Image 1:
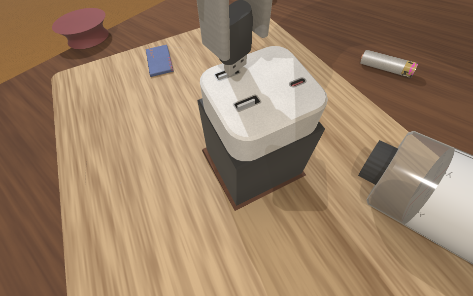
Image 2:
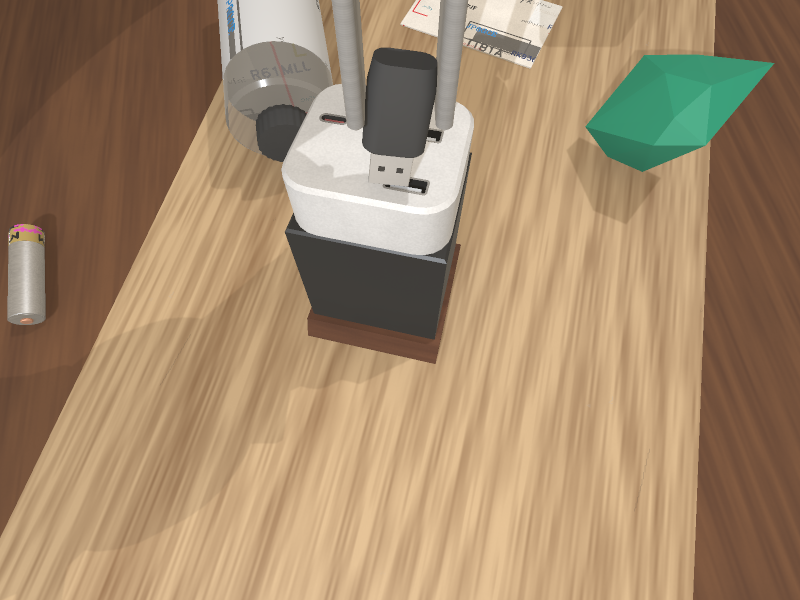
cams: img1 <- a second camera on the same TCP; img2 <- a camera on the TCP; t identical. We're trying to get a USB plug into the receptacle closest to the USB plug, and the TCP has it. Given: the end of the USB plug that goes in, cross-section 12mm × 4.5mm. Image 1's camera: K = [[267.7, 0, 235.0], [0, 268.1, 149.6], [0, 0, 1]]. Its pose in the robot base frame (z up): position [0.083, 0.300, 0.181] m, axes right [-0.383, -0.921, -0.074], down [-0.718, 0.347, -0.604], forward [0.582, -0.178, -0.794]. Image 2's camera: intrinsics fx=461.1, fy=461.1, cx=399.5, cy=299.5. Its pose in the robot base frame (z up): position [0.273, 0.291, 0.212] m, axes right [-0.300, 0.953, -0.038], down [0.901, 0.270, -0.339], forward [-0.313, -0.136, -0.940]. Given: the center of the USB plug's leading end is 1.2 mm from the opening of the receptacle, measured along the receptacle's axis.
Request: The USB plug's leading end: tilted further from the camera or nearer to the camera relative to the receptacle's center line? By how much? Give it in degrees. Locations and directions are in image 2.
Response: 7 degrees nearer
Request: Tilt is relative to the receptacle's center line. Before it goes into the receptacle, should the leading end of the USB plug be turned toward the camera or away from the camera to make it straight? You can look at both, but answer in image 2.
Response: away
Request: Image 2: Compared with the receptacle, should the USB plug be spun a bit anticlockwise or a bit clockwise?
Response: clockwise
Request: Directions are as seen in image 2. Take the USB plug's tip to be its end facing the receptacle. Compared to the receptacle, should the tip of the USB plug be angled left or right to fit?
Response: Right.
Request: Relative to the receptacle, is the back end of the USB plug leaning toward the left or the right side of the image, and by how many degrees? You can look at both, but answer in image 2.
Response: Toward the right side, 8 degrees
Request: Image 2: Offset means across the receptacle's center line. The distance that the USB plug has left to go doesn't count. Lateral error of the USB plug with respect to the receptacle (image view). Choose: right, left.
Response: Left
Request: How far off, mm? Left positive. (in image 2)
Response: 5 mm
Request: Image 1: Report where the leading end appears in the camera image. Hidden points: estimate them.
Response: (235, 67)
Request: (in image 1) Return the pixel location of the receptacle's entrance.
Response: (227, 73)
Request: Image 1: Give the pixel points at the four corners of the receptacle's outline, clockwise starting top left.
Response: (214, 74), (235, 66), (239, 72), (218, 80)
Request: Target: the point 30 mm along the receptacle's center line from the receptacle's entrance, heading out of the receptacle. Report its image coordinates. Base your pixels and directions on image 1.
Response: (225, 22)
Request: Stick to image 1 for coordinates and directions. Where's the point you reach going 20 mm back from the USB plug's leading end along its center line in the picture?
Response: (234, 41)
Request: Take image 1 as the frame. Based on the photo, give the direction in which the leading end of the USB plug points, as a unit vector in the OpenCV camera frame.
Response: [0.02, 0.32, 0.95]
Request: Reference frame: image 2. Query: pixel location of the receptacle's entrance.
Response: (406, 184)
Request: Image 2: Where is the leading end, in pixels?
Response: (388, 180)
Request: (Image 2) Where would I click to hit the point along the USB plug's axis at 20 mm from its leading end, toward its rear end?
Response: (396, 120)
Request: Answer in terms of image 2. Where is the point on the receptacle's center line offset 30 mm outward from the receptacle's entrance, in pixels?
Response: (407, 98)
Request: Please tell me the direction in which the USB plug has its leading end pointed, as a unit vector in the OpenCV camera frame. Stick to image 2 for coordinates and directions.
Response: [-0.13, 0.59, 0.80]
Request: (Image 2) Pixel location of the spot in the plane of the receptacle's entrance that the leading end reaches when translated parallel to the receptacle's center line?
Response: (388, 183)
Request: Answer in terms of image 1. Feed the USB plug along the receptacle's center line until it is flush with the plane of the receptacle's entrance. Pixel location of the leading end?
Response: (235, 69)
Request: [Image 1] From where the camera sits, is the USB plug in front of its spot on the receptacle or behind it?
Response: behind
